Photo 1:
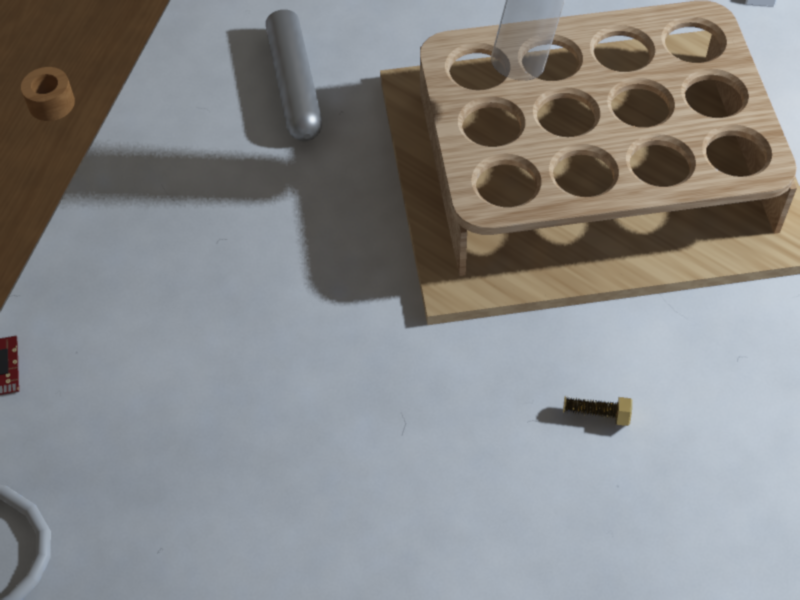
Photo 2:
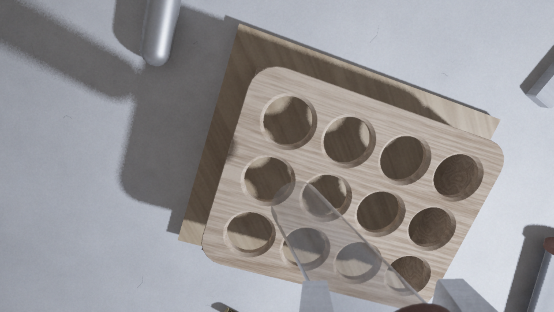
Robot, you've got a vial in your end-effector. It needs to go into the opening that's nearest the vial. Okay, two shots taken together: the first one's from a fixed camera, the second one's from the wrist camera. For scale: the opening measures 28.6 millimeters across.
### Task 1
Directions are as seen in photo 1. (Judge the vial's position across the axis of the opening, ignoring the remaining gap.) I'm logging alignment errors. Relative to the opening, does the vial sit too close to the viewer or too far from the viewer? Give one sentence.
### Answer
It sits too far from the viewer.
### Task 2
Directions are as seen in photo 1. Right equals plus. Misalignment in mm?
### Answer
10.0 mm
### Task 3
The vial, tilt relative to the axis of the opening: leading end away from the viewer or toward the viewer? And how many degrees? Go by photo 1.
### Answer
Toward, 6 degrees
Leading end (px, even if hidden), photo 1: (517, 63)
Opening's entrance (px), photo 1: (491, 121)
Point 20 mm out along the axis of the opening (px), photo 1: (493, 92)
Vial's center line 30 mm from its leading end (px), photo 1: (531, 12)
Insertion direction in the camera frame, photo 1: [0.02, 0.55, 0.83]
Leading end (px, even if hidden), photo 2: (295, 204)
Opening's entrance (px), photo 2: (268, 181)
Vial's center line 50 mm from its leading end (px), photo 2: (339, 266)
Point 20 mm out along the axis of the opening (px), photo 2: (269, 194)
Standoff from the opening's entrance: 33.4 mm
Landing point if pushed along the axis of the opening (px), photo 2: (288, 180)
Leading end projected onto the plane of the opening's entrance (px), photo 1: (513, 112)
